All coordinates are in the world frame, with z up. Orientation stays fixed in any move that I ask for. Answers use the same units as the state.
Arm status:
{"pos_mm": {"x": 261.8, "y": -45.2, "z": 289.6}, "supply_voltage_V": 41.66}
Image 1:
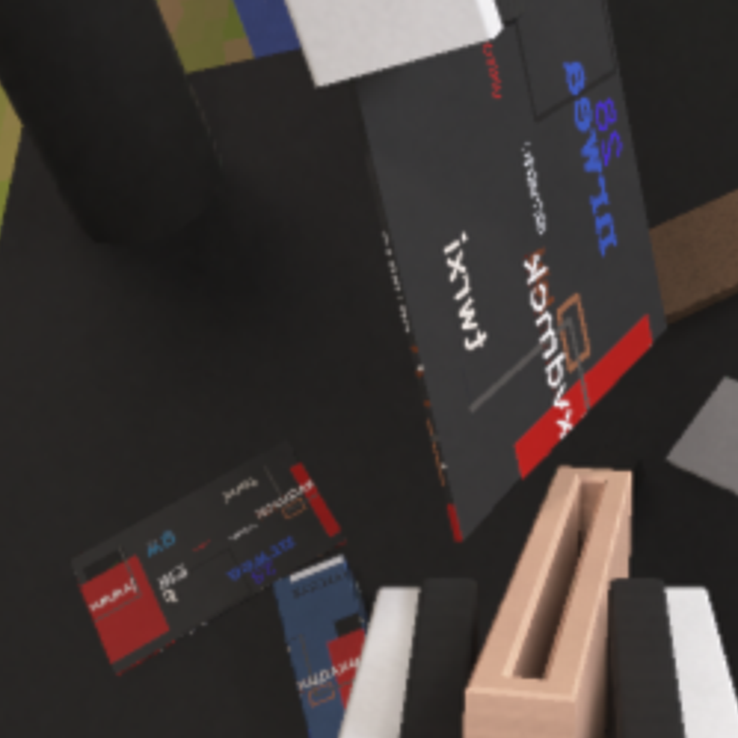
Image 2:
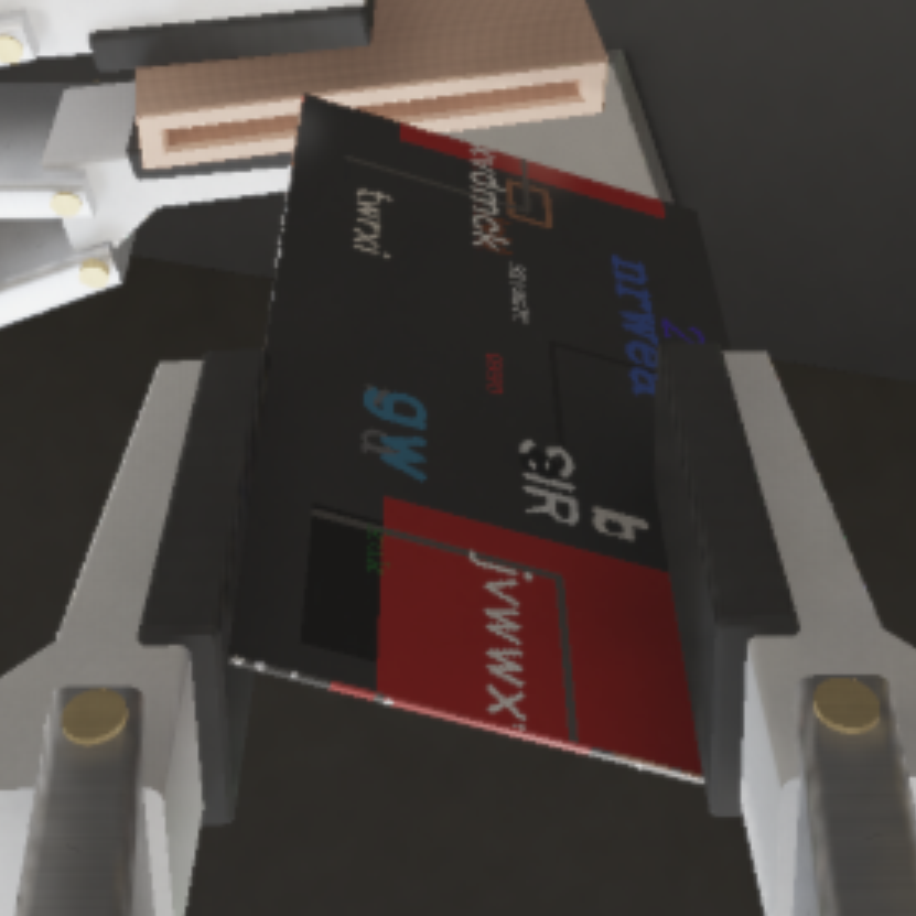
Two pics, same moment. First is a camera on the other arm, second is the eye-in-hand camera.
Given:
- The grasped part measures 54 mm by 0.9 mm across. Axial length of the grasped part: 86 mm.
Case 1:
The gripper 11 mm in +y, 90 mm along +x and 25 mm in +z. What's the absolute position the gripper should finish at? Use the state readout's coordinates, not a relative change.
{"x": 351.8, "y": -34.2, "z": 314.6}
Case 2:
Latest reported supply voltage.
41.66 V
